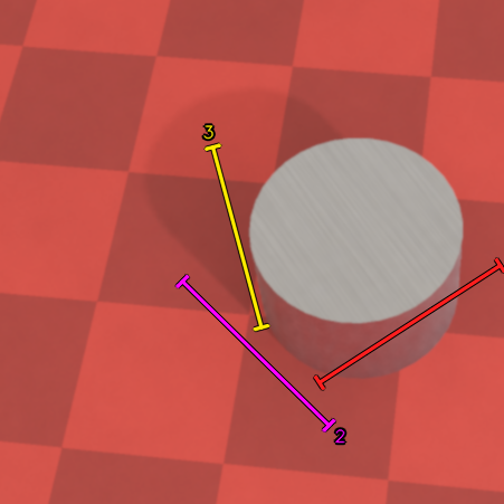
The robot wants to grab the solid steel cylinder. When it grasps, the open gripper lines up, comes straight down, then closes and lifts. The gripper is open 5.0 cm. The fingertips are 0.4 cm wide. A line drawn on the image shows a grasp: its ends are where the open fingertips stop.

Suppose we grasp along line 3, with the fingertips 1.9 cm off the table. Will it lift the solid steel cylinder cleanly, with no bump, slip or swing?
No
